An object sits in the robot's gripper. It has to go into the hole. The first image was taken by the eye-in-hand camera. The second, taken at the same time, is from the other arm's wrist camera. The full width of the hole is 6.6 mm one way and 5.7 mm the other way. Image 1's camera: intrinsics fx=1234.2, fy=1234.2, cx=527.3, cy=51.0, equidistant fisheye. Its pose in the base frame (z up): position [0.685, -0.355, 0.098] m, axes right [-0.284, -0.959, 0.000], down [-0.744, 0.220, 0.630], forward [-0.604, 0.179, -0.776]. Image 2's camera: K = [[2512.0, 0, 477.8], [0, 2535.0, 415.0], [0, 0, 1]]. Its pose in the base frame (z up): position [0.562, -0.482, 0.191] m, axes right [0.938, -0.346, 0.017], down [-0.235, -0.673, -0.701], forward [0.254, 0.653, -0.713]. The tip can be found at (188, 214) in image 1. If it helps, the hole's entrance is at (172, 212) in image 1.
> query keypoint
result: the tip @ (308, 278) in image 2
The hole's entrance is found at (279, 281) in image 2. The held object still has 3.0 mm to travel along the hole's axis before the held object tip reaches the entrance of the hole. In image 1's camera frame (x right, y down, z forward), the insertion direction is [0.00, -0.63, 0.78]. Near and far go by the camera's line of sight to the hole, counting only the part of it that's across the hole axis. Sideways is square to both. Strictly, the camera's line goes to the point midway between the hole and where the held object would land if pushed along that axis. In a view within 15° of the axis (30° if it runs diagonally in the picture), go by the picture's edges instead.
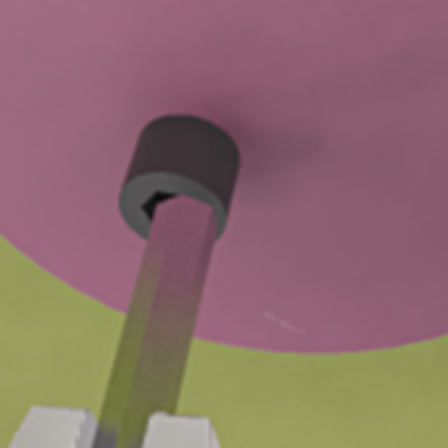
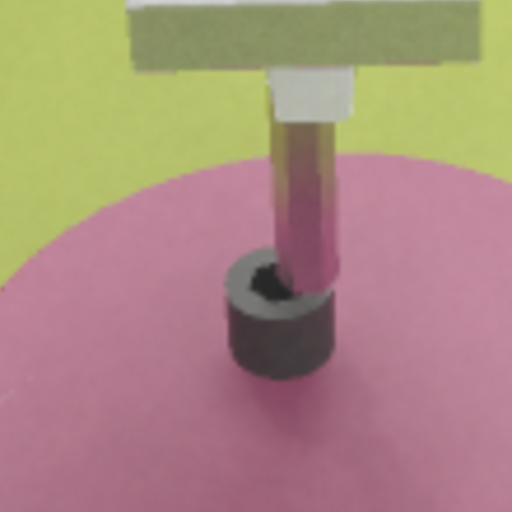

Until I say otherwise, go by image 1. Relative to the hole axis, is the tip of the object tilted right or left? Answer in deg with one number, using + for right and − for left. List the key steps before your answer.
Tip at (188, 214)
20 mm back along its center line: (145, 383)
If it were straight, that would be at (145, 383)
The difference has a component of 0.0 px right
At about 11.68 px/mm, that's 0.0 / 11.68 = 0.0 mm
Its rear end leans asin(0.0 / 20) = 0° that way
Answer: 0
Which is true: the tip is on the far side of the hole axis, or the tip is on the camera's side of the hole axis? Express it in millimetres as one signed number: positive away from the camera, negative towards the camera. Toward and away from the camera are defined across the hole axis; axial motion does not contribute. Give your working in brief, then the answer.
Image 1: tip at (188, 214), hole at (172, 212)
Image 2: tip at (308, 278), hole at (279, 281)
Let g be the gap along the axis, d the offset away from image 1's camera, and s the offset to the right in image 1
s ≈ 1.6 mm
In image 1 it looks -0.3 mm out along the axis: 0.75 g + 0.66 d - 0.01 s = -0.3
In image 2 it looks 3.0 mm across the axis (right is positive): -0.92 d - 0.39 s = 3.0
Solving: g = 3.1 mm, d = -3.9 mm
Answer: -3.9
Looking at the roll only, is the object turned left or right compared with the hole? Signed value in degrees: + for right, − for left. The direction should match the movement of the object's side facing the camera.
16
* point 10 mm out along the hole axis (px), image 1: (151, 289)
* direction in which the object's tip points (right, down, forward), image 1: [0.00, -0.63, 0.78]
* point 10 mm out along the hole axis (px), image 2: (275, 207)
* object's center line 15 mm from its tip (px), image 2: (303, 163)
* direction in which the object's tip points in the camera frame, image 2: [-0.02, 0.70, 0.71]
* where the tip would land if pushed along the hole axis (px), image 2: (309, 300)
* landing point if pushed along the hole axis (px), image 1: (194, 192)
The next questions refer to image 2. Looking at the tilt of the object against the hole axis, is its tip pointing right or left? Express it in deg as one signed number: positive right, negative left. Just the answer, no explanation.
0
